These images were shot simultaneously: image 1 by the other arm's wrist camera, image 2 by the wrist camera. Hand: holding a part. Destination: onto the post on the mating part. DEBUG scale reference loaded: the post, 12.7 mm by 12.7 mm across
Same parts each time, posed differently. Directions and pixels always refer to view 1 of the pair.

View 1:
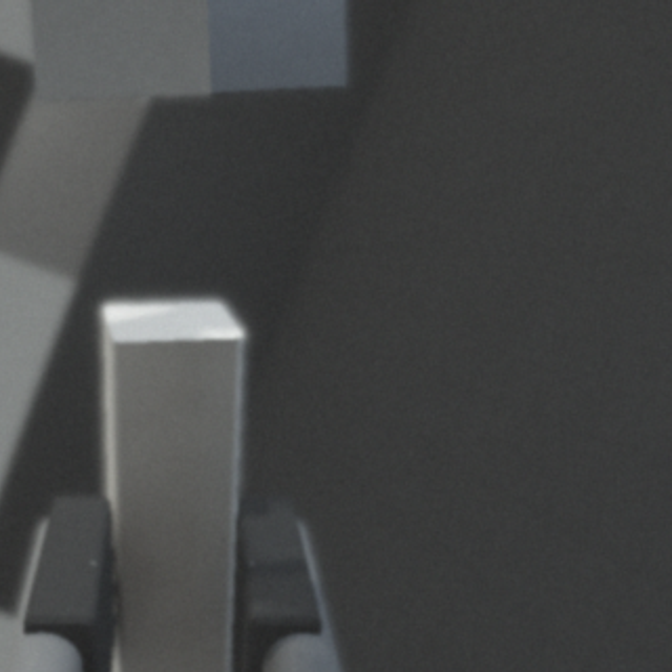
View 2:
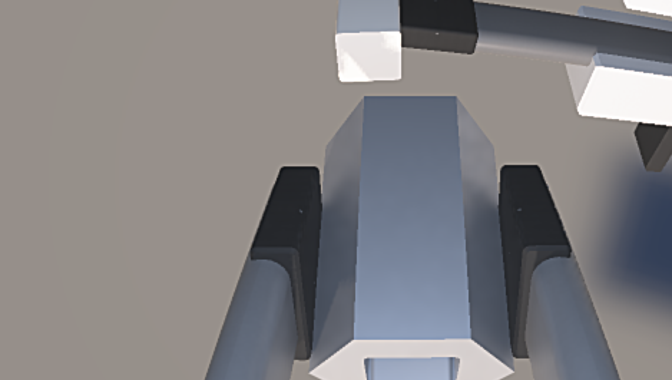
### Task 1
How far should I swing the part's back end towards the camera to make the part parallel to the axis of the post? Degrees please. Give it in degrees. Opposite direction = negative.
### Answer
1

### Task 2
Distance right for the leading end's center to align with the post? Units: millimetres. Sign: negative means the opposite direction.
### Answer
-0.8

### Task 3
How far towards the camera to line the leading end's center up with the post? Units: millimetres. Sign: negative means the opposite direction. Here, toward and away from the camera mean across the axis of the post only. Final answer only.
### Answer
-7.2

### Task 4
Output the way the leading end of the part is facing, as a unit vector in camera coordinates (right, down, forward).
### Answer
[0.04, 0.90, 0.44]

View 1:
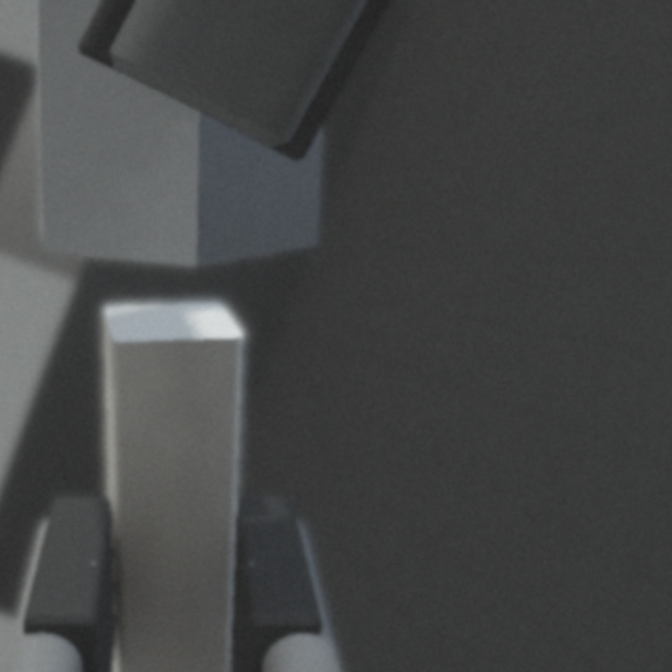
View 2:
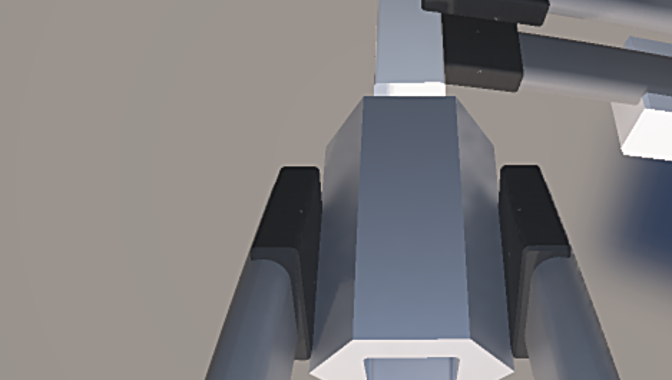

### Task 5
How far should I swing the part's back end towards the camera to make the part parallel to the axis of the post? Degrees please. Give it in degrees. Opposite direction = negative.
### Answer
0

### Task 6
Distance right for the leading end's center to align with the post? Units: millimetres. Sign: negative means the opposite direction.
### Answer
0.0

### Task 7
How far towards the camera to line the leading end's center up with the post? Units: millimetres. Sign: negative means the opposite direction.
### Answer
0.0

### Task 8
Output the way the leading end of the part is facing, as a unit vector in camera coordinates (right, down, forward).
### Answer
[-0.02, 0.89, 0.46]

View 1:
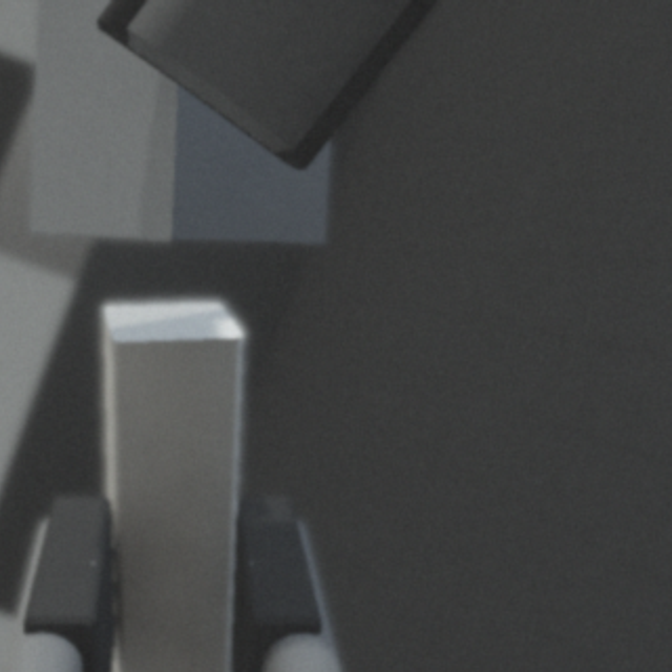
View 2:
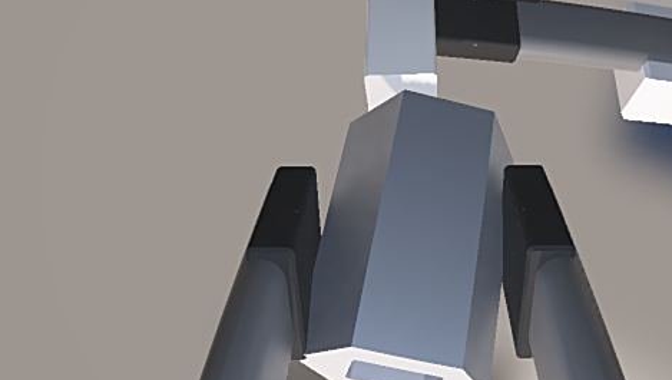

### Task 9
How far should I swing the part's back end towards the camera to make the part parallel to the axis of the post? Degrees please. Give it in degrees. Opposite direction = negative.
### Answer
10

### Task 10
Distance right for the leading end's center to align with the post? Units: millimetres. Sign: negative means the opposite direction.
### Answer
-0.9

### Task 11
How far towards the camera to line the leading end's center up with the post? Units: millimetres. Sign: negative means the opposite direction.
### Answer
-5.3

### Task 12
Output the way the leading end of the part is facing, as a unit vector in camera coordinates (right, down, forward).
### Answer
[-0.04, 0.95, 0.30]

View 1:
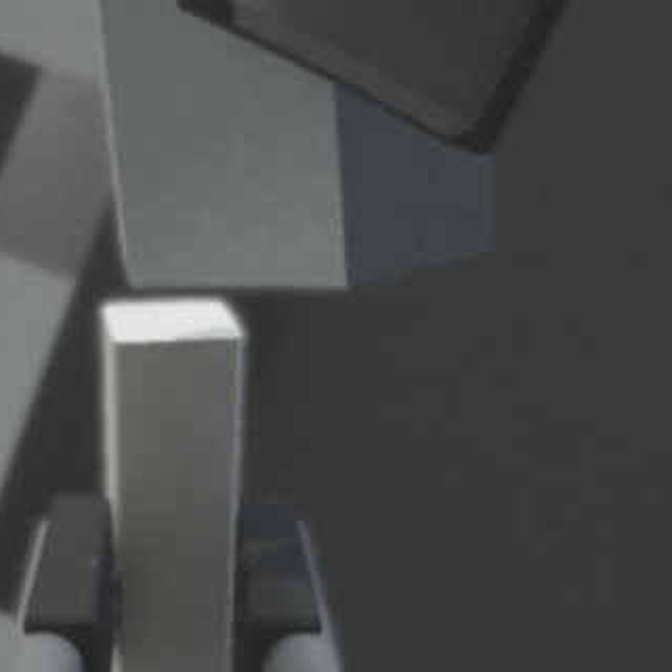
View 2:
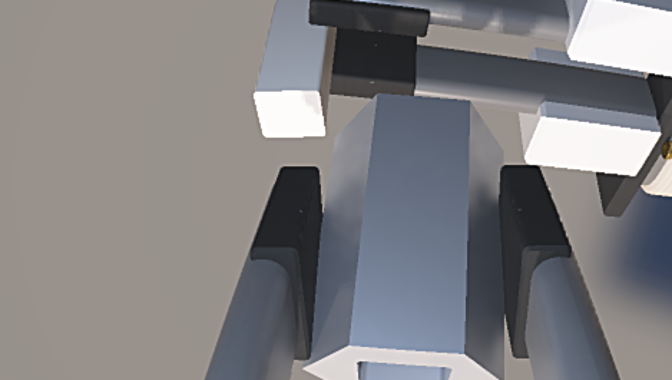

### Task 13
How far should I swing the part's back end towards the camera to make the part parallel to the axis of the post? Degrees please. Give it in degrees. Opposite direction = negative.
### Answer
3

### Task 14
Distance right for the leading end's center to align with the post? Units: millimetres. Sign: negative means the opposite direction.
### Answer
-10.6

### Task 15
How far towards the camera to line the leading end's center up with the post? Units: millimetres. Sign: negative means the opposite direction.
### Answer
-23.3

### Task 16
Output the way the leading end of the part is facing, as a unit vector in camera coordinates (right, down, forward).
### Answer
[0.10, 0.91, 0.41]

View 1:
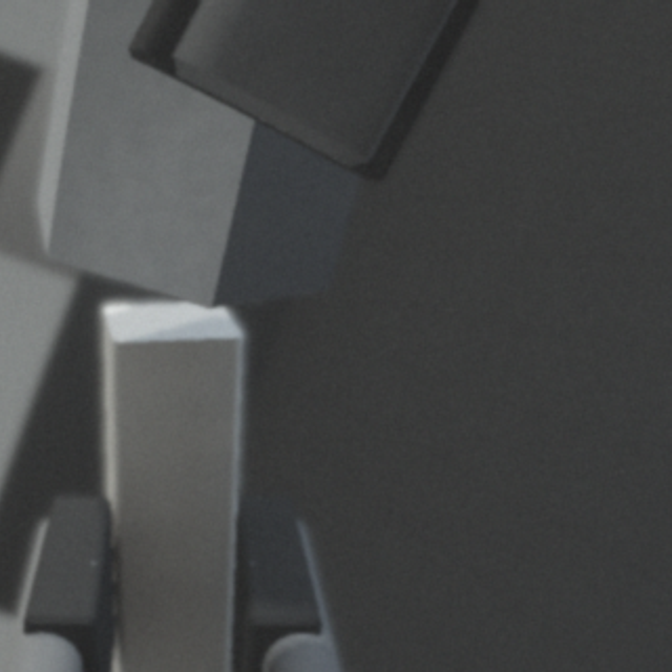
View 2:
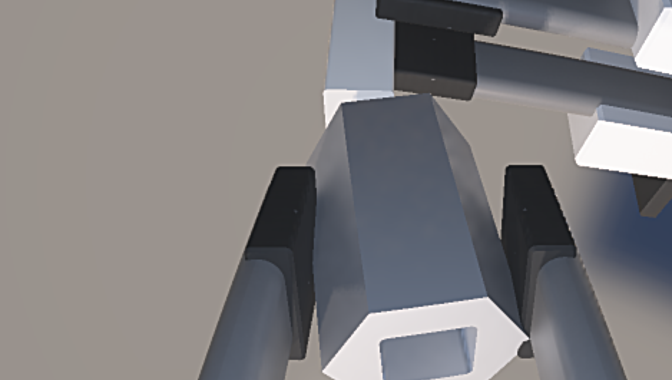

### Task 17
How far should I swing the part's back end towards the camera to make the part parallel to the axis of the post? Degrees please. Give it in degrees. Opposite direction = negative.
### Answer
-7

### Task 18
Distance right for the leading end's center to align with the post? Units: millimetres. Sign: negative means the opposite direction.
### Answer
-0.6

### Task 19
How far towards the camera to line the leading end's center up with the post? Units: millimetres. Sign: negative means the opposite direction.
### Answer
-5.6

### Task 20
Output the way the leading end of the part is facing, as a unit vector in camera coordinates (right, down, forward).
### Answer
[-0.20, 0.81, 0.55]
